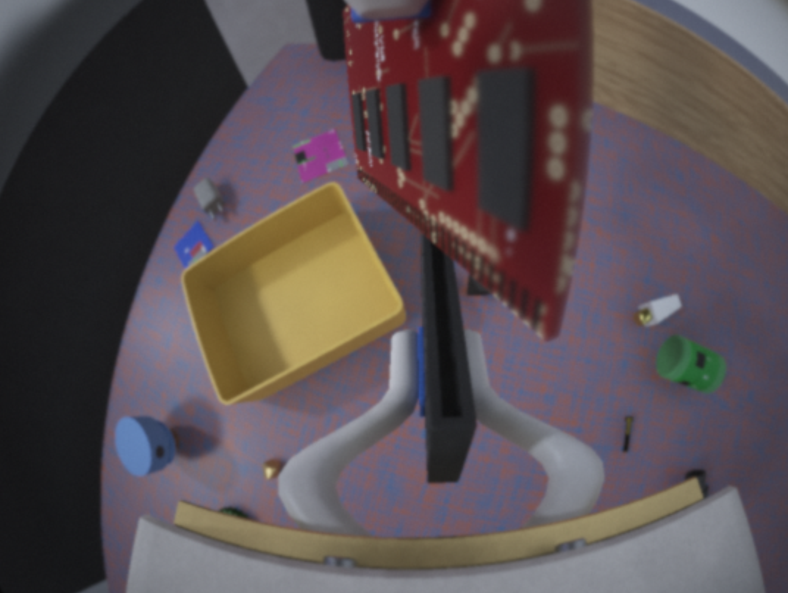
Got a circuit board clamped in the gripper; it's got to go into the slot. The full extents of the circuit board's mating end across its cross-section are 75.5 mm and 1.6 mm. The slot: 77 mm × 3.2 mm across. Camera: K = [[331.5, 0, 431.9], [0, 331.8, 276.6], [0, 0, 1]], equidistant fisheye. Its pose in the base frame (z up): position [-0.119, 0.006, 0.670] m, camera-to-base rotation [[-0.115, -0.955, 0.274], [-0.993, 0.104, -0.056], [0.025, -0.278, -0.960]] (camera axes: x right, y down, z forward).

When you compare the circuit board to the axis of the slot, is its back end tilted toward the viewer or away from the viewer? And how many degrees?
away, 8 degrees
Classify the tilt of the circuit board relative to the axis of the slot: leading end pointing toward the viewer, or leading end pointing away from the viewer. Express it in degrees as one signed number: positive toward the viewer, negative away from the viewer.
8
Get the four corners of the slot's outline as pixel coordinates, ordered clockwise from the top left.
(427, 195), (437, 195), (463, 415), (442, 416)
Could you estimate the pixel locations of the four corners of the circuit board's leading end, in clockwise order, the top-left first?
(359, 180), (364, 179), (547, 328), (536, 334)
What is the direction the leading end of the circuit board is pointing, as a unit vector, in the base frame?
[-0.68, 0.02, -0.73]
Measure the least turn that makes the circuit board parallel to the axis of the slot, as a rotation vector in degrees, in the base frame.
[2, -8, -2]
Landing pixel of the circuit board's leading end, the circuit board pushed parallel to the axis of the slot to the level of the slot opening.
(410, 288)
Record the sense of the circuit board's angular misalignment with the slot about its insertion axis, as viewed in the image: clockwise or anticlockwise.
anticlockwise
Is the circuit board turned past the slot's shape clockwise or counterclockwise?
counterclockwise
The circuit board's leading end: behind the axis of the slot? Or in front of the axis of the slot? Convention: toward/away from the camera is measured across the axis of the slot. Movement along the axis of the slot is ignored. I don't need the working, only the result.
in front
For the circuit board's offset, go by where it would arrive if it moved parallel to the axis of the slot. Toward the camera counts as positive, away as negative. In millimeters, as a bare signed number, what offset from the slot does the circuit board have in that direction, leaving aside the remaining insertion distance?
8.5
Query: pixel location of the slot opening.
(439, 264)
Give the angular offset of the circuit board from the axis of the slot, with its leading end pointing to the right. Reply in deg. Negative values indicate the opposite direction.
4
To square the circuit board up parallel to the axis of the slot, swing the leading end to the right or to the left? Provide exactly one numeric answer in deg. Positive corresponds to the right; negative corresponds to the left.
-4
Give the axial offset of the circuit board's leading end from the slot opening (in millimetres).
16.9 mm
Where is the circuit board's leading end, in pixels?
(408, 217)
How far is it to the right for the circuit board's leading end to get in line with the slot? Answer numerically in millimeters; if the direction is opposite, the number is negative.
6.4
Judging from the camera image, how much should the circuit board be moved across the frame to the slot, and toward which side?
6.4 mm toward the right
